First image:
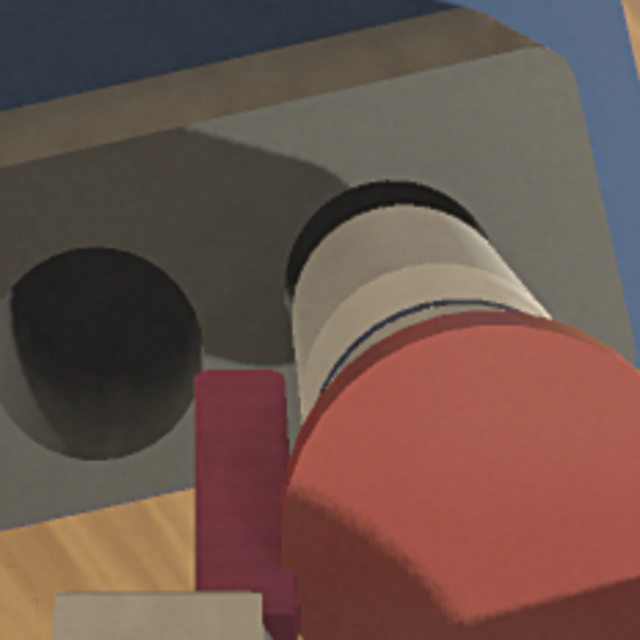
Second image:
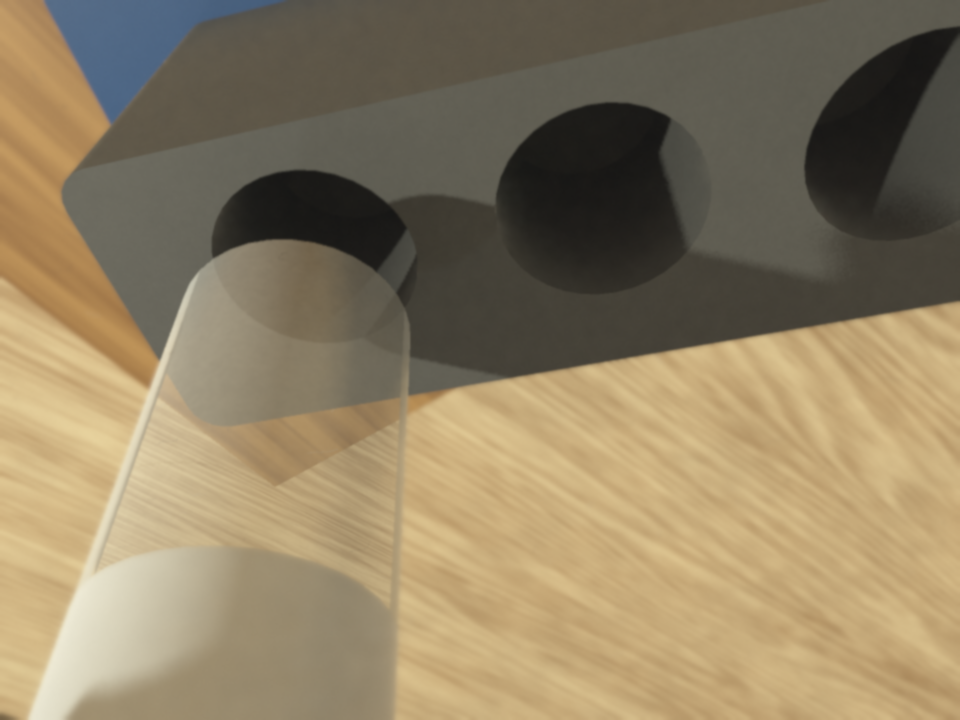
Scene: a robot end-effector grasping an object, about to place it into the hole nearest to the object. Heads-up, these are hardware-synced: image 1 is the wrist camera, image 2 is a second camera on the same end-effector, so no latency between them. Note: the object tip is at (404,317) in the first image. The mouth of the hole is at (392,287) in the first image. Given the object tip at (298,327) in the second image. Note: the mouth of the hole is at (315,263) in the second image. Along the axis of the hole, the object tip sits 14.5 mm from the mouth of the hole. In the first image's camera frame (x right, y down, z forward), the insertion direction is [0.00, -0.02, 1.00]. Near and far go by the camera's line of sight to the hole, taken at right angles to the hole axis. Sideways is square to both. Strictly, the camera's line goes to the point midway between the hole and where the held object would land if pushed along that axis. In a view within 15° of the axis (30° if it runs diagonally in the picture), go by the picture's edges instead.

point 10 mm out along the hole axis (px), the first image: (401,307)
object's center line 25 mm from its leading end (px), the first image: (425,366)
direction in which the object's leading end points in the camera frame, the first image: [0.04, 0.03, 1.00]
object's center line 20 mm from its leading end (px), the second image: (274,452)
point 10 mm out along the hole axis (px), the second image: (303,306)
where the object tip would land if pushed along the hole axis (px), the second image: (317,262)
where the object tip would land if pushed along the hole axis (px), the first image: (390,287)
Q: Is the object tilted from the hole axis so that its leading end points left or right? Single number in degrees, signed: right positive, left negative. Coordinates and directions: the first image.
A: 0.4
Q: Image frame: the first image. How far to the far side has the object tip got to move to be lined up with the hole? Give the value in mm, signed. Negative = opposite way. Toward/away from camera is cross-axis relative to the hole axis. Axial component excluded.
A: 0.0
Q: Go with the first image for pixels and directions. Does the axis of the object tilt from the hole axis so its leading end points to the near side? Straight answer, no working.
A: no
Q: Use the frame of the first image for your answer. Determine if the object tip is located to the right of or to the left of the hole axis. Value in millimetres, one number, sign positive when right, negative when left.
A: -0.2
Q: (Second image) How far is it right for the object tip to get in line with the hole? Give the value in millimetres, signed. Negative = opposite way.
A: -0.2
